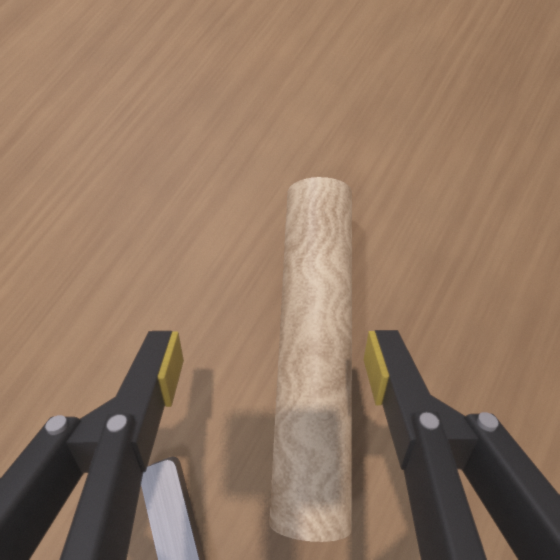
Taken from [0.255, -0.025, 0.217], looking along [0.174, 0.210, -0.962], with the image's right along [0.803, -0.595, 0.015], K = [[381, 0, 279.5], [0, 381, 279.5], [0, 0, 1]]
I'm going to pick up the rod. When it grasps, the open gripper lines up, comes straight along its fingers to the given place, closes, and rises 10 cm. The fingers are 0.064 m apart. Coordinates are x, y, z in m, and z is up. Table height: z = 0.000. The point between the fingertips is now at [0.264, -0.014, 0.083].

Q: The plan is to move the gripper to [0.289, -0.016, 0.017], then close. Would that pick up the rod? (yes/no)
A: yes

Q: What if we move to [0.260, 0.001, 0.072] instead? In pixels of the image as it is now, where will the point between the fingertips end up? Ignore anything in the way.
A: [242, 324]

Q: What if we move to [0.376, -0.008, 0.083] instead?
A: [490, 166]

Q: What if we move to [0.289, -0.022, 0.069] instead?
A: [338, 327]

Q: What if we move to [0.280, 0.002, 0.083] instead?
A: [285, 284]
